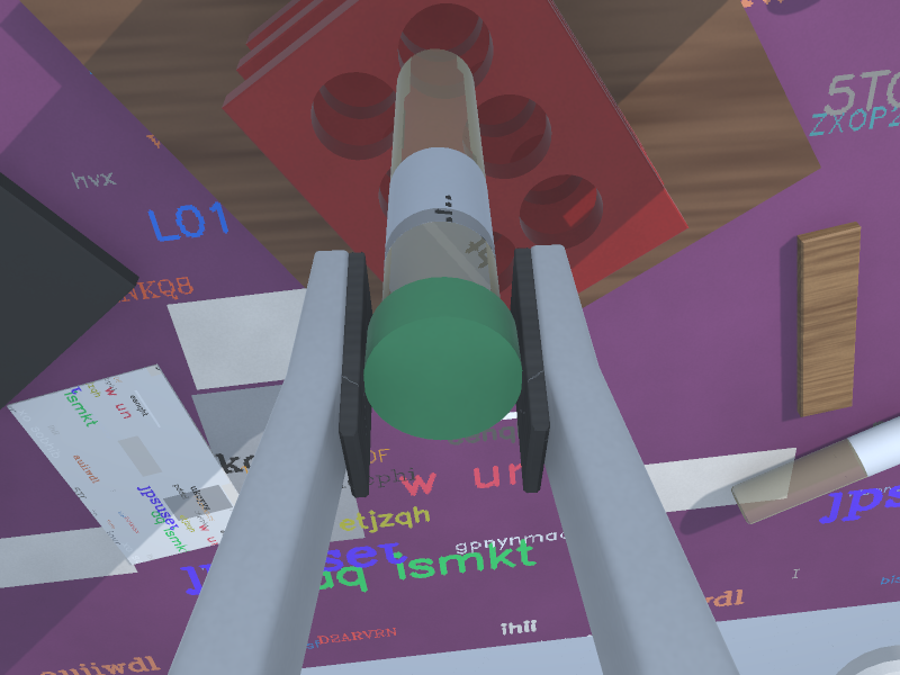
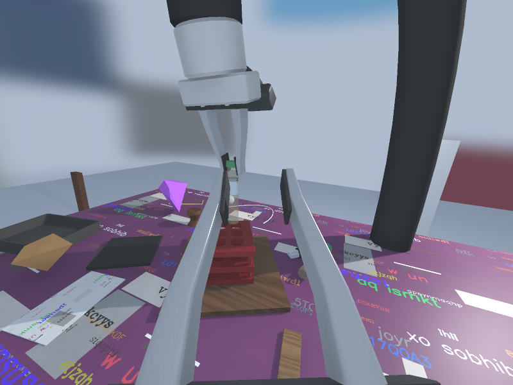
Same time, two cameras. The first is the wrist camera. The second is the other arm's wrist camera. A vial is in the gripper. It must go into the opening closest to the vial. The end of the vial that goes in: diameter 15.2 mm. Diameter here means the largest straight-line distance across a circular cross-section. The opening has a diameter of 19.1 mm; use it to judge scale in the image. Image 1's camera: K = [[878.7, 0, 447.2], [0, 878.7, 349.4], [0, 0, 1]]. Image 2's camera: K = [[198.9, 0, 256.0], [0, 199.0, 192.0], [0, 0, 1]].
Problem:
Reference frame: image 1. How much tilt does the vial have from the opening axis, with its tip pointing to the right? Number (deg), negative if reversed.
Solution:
2.3
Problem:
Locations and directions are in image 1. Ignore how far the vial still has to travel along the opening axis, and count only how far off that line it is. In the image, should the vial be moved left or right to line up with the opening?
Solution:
Right
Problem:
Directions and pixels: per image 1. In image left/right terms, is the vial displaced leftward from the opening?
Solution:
Yes
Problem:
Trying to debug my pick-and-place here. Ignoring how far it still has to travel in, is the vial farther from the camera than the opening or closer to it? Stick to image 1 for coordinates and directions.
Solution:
Farther
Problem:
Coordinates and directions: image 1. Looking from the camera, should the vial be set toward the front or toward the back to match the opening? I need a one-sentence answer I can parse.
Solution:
It should be set toward the front.
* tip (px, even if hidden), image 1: (435, 85)
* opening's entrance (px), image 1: (445, 52)
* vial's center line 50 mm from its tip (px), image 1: (438, 207)
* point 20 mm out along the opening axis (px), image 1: (452, 89)
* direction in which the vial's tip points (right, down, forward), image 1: [-0.02, -0.61, 0.79]
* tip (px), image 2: (233, 222)
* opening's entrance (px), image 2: (236, 225)
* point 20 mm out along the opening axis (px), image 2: (236, 213)
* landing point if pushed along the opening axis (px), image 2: (233, 226)
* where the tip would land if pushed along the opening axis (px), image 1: (433, 74)
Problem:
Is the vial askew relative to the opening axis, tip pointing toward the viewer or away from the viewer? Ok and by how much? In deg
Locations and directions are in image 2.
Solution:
toward, 0.9°
